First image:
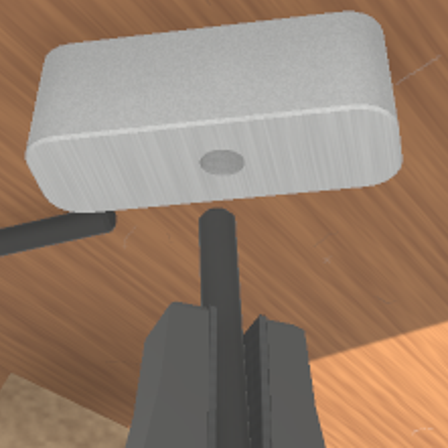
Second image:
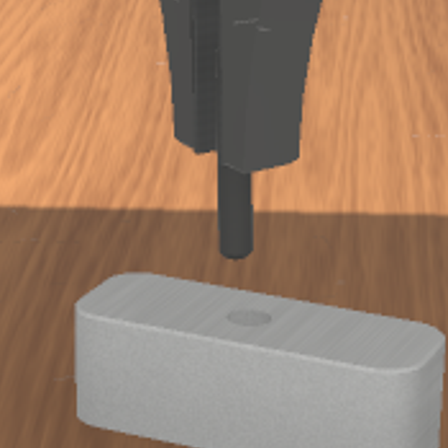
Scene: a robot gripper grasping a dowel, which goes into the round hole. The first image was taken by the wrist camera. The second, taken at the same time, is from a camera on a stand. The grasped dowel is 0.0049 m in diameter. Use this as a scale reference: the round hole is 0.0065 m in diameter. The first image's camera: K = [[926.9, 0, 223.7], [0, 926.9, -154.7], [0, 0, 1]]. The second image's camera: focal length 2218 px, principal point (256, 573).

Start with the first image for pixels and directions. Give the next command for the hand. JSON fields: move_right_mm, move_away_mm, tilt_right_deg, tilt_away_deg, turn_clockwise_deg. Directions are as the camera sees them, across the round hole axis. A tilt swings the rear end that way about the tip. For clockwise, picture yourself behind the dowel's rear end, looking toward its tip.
{"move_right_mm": 0.7, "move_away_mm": 4.7, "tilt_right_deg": -4, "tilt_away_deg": -2, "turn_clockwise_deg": 0}
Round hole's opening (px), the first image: (222, 162)
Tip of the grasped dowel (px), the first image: (216, 214)
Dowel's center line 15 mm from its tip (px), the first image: (222, 332)
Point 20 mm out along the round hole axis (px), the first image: (220, 302)
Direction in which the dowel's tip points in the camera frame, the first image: [-0.05, -0.64, 0.77]
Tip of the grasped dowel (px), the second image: (235, 256)
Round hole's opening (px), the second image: (249, 317)
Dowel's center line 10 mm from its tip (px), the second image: (235, 185)
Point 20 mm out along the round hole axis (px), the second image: (252, 182)
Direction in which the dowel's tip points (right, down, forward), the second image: [0.01, 0.91, 0.42]
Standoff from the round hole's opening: 10.7 mm
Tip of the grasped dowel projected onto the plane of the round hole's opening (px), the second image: (234, 328)
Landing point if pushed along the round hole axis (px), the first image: (217, 143)
